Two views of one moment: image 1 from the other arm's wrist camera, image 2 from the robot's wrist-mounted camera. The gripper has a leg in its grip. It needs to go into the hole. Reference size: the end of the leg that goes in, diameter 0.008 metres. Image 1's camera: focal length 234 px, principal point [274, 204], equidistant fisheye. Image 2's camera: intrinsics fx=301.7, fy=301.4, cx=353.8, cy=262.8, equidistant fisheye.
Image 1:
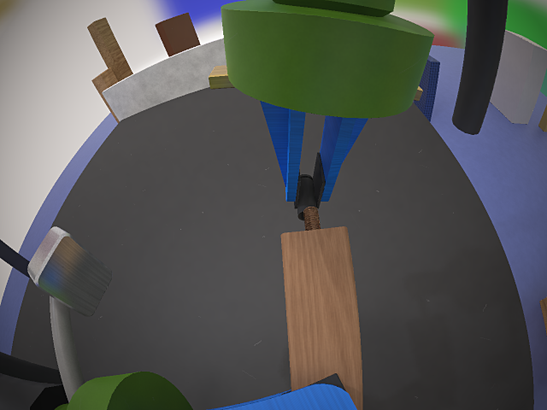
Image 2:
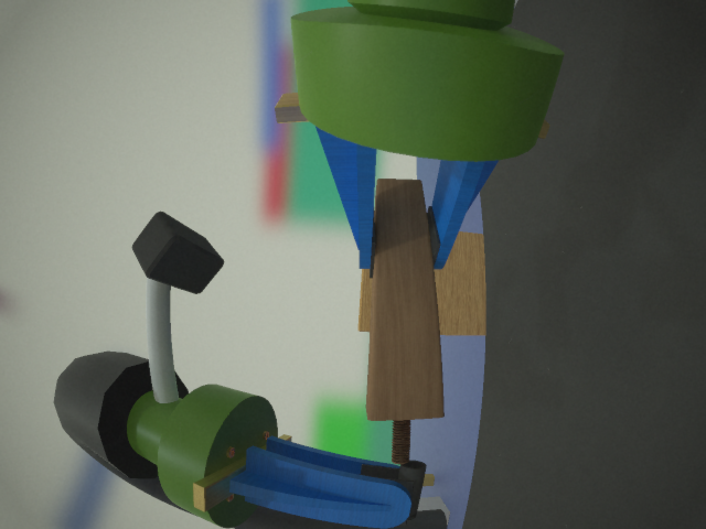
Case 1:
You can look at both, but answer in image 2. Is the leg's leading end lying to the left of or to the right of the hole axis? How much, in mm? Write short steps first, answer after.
Tip at [400, 461], hole at [413, 464]
Gap along the axis ≈ 0.5 mm
Pushed straight in, it lands at [400, 462]
Its miss has a component of 13.5 px to the left
Scale that way ≈ 2.37 px/mm
Offset = 13.5 / 2.37 = 5.7 mm
Answer: 5.7 mm left

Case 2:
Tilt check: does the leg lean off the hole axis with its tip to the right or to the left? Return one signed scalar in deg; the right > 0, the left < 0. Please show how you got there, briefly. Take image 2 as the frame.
Tip at [400, 461]
50 mm back along its center line: [402, 347]
If it were straight, that would be at [415, 348]
The difference has a component of 13.6 px to the left
At about 2.4 px/mm, that's 13.6 / 2.4 = 5.7 mm
Its rear end leans asin(5.7 / 50) = 7° that way, so its tip points to the right
Answer: 7
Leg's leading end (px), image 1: [310, 211]
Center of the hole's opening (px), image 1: [307, 215]
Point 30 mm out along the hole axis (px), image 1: [312, 267]
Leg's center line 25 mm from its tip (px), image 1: [315, 251]
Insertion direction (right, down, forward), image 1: [0.00, -0.82, 0.58]
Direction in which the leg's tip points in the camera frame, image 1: [0.00, -0.74, 0.67]
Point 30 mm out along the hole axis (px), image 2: [423, 398]
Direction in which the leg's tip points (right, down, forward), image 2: [-0.01, 0.96, -0.28]
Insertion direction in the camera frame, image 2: [-0.12, 0.96, -0.26]
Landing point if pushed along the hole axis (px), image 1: [310, 210]
